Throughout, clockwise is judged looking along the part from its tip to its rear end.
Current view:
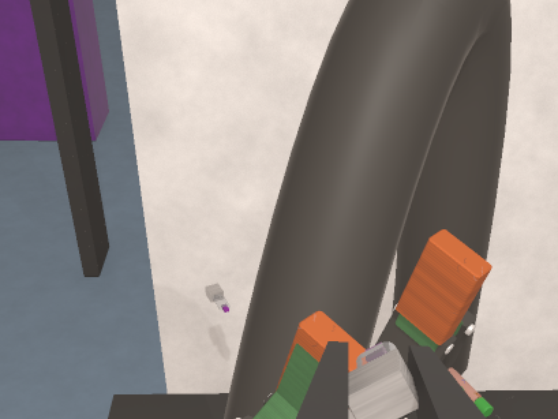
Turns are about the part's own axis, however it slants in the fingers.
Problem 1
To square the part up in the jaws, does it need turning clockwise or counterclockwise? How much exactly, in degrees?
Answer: Counterclockwise, 31.6°
